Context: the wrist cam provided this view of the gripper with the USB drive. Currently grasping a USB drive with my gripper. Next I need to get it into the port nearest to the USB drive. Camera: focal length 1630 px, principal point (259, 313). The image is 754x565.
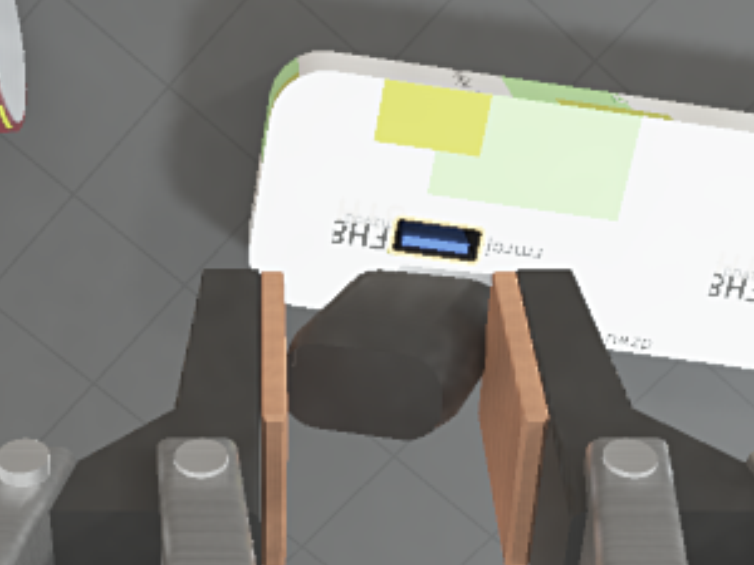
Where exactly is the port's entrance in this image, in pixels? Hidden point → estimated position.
(437, 240)
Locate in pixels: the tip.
(448, 287)
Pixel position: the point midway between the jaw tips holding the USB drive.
(383, 343)
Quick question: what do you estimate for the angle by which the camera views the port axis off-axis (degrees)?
19.9°
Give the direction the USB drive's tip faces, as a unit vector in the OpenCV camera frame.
[0.33, -0.28, 0.90]
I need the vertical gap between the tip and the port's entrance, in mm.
42.5 mm
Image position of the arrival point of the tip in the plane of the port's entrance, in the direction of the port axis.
(416, 183)
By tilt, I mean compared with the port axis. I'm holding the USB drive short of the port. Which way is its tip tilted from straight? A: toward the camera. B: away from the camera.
B
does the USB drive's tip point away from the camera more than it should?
yes
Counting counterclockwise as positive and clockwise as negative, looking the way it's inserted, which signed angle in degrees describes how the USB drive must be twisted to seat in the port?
-8.4°
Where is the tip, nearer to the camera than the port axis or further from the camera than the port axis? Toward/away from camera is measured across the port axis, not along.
Nearer
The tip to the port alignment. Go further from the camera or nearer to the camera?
Further
